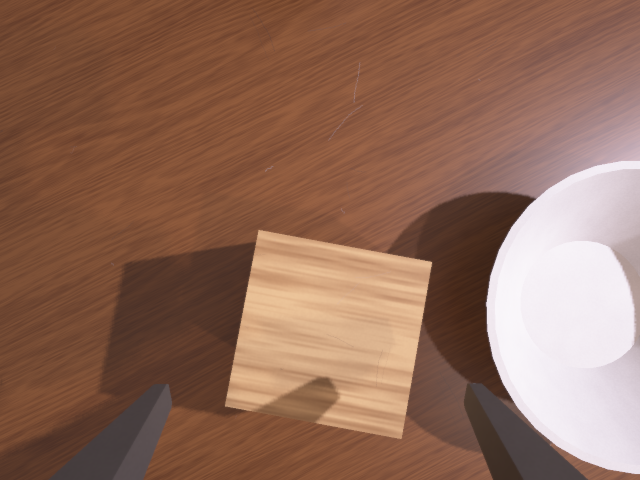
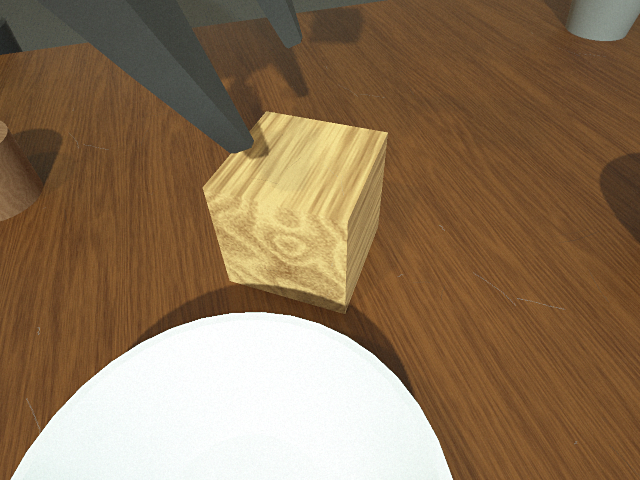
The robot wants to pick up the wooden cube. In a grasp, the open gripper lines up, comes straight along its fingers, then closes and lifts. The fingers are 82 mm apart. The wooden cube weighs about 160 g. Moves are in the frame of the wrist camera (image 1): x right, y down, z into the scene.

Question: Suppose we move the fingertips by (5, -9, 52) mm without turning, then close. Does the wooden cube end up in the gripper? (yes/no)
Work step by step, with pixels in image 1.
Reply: Open fingertips: (231, 320) and (430, 320)
Their height above the table: 43 mm
Way in: clear.
The fingers overlap it by 24 mm from their tips.
Width at the pads: 67 mm
Once gripped, the pads press on it about 10° from head-on.
Weight: about 160 g
Center of mass: (327, 318)
The pads can hold that.
Answer: yes
